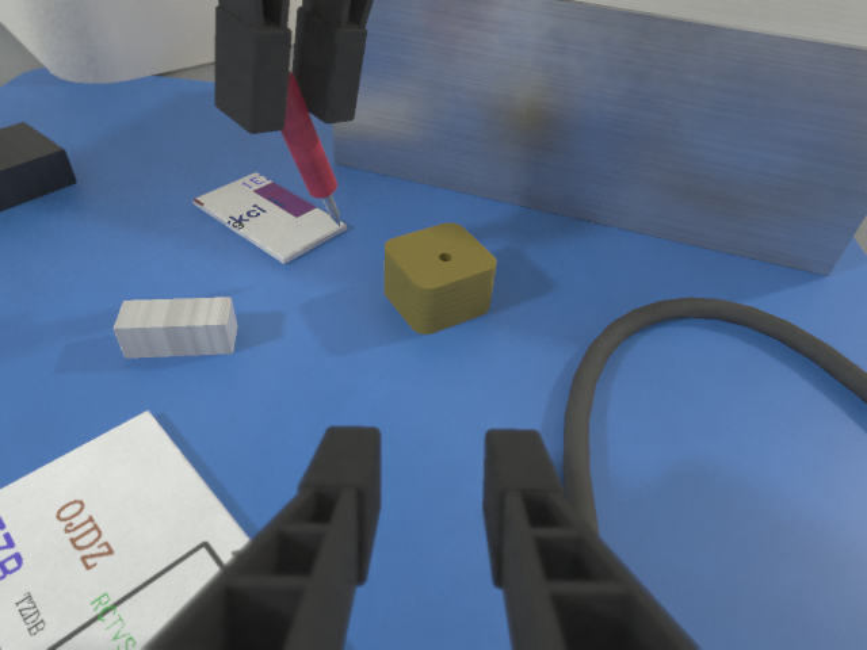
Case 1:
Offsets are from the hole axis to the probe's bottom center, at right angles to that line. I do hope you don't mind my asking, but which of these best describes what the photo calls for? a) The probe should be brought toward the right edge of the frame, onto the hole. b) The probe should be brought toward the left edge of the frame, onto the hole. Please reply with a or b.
a
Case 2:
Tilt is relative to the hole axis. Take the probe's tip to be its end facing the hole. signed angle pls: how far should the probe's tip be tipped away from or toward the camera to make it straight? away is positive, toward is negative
-12°
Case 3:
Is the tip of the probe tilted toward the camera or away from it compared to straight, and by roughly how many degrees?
Away from the camera, 12°
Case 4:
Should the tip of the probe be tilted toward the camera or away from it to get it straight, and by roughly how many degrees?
Toward the camera, 12°
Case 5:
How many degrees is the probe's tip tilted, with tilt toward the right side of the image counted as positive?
14°
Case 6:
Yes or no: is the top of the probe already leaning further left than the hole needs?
yes
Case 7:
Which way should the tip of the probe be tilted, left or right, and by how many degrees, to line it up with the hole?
Left, 14 degrees
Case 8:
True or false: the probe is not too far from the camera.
False
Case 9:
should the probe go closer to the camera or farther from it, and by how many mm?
closer to the camera, 14.7 mm
